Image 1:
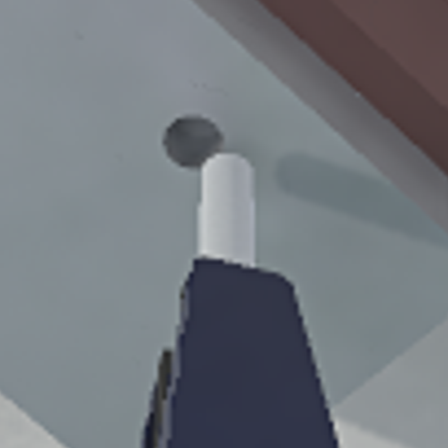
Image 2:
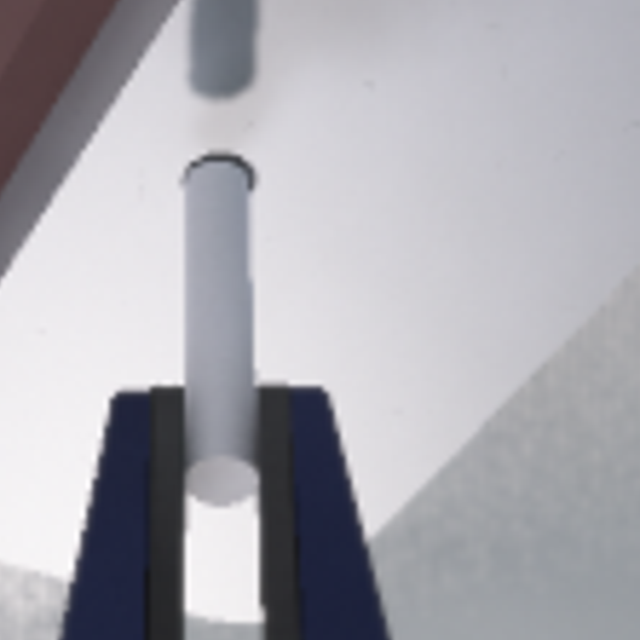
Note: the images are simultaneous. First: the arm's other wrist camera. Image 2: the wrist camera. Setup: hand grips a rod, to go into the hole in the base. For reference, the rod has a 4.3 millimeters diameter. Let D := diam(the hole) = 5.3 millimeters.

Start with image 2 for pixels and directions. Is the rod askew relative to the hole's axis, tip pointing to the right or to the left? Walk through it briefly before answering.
Tip at (217, 186)
20 mm back along its center line: (220, 393)
If it were straight, that would be at (229, 411)
The difference has a component of 8.6 px to the left
At about 16.34 px/mm, that's 8.6 / 16.34 = 0.5 mm
Its back end leans asin(0.5 / 20) = 1° that way, so its tip points to the right
Answer: Right

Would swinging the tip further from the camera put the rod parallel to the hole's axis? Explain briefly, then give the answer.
If it were straight, the rod would be seen about 44° from end-on
It's seen about 39° from end-on
Its back end leans 44 - 39 = 5° nearer to the camera, so its tip points further from the camera
Answer: No

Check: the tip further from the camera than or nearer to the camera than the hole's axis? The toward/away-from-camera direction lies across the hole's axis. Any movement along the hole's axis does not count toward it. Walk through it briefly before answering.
Image 2: tip at (217, 186), hole at (219, 180)
Image 1: tip at (227, 175), hole at (193, 142)
Let g be the gap along the axis, d the offset away from image 2's camera, and s the offset to the right in image 2
s ≈ -0.2 mm
In image 2 it looks 0.3 mm out along the axis: 0.69 g + 0.73 d = 0.3
In image 1 it looks 3.3 mm across the axis (right is positive): -1.0 d - 0.07 s = 3.3
Solving: g = 3.9 mm, d = -3.3 mm
Answer: Nearer

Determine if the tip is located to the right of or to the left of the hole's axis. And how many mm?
Left, 0.2 mm
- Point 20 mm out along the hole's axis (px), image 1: (167, 279)
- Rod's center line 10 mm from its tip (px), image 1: (227, 242)
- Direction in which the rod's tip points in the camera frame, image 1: [0.00, -0.32, 0.95]
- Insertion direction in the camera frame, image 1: [0.09, -0.33, 0.94]
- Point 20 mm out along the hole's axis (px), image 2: (231, 396)
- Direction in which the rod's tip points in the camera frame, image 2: [0.01, -0.72, 0.69]
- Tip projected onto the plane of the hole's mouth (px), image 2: (214, 145)
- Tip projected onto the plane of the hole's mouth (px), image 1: (230, 150)
